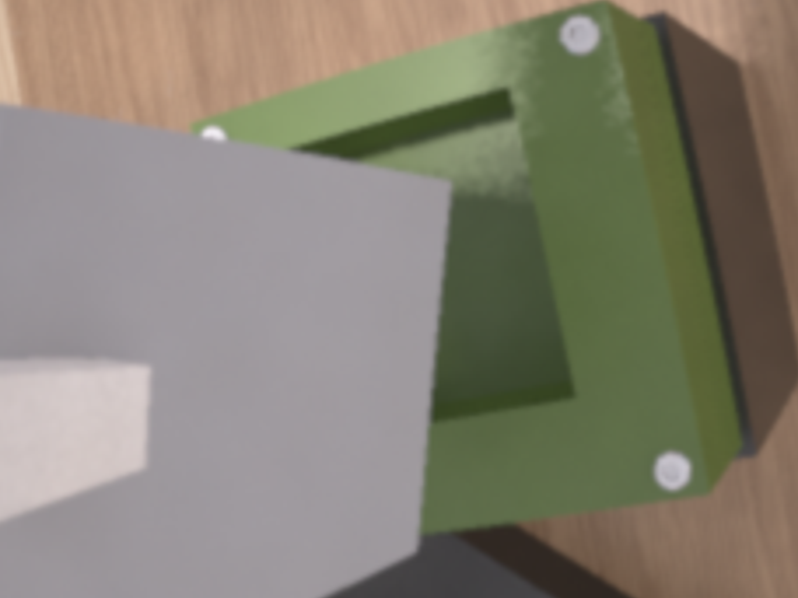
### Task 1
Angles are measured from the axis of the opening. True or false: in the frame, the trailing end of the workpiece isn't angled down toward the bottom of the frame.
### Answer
True

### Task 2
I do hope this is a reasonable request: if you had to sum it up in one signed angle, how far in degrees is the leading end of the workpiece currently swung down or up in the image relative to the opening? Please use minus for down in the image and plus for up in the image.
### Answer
-5°

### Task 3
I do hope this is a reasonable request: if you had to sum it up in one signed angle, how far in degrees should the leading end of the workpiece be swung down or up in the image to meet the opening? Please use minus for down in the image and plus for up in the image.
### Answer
+5°

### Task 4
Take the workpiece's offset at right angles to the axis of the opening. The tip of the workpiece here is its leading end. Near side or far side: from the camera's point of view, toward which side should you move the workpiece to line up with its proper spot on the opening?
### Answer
Near side

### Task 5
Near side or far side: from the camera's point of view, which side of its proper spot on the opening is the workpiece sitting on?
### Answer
Far side

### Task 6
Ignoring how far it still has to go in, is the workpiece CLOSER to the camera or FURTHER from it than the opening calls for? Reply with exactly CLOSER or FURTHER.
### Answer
FURTHER

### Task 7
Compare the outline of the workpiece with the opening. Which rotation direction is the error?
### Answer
Clockwise

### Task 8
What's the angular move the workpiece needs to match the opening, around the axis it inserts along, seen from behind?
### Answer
17 degrees counterclockwise

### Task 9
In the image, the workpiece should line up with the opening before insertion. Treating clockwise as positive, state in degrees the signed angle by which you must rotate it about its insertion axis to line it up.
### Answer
-17°

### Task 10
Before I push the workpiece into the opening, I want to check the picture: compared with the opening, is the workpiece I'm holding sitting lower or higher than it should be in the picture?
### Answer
lower

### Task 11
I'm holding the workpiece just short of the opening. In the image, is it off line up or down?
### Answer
down
